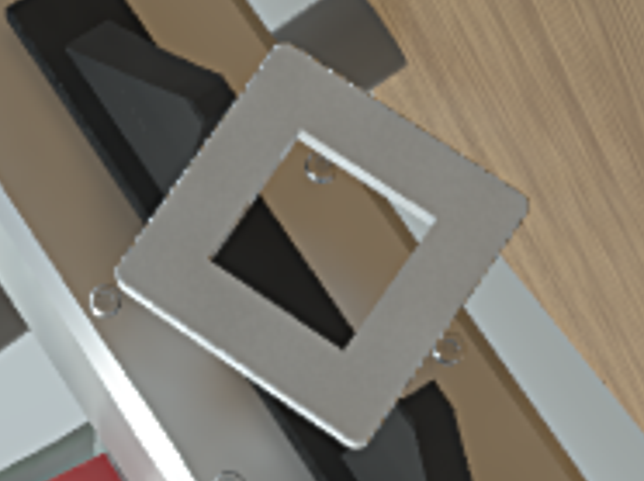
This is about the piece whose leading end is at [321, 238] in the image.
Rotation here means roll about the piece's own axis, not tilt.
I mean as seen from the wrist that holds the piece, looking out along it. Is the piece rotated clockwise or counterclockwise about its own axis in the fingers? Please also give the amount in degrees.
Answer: clockwise, 21.8°
